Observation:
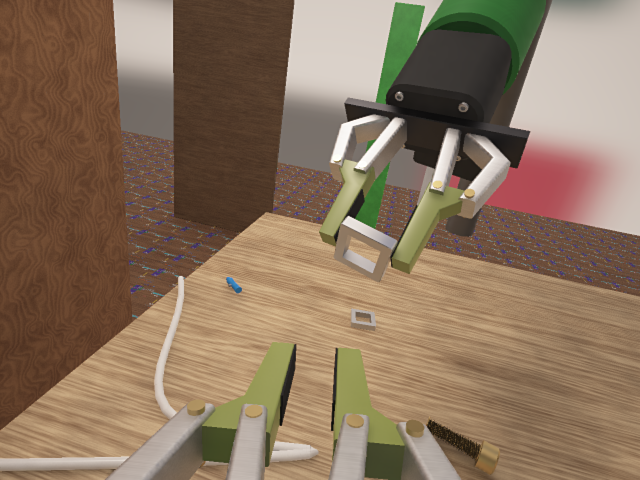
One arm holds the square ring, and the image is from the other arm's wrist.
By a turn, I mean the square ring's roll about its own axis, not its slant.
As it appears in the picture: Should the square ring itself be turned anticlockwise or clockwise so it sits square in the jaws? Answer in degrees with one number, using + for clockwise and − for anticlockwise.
-11
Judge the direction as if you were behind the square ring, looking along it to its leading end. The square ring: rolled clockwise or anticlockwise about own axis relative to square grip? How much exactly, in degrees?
11 deg anticlockwise
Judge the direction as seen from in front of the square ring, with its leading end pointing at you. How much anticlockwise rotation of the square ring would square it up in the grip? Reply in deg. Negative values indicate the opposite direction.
11
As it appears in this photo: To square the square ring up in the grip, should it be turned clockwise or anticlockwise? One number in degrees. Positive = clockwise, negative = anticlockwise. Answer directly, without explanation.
-11
